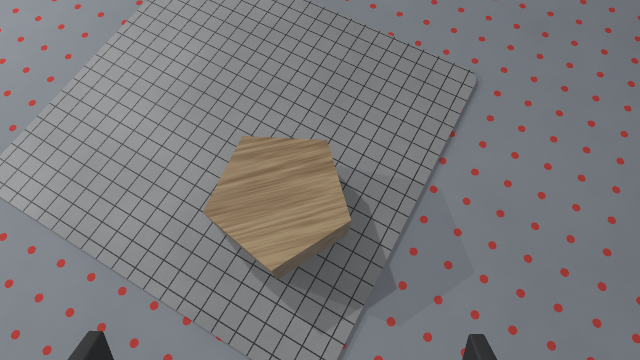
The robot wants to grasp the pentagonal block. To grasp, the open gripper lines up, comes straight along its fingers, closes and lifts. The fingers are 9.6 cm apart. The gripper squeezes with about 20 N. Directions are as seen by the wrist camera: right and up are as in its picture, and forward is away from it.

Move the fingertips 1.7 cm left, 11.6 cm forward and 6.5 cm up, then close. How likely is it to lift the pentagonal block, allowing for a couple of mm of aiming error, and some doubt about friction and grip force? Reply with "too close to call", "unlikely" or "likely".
too close to call

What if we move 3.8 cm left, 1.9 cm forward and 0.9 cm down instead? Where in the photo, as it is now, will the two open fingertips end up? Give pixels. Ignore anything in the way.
(23, 354) and (322, 357)

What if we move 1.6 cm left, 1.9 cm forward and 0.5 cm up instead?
(94, 307) and (393, 310)

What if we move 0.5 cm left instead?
(94, 350) and (447, 353)

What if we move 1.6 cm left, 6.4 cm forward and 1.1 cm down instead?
(151, 313) and (373, 314)

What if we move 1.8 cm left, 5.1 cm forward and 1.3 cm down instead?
(131, 329) and (371, 331)

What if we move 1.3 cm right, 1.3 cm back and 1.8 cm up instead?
(135, 298) and (535, 301)
